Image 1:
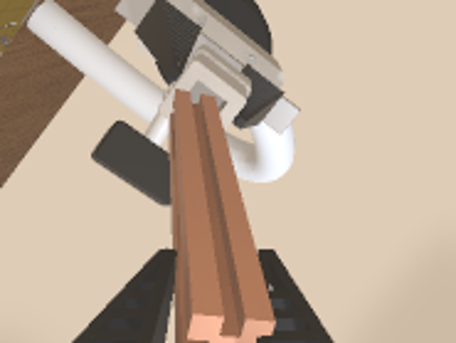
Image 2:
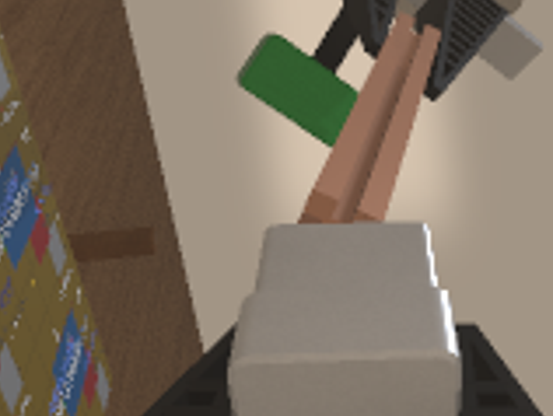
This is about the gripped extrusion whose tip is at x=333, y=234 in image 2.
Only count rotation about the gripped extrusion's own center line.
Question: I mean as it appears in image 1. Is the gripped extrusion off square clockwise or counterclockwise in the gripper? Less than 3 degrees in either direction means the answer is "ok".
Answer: clockwise
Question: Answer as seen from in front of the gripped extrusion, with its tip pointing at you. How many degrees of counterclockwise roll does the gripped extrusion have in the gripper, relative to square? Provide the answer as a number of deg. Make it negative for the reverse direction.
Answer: 13
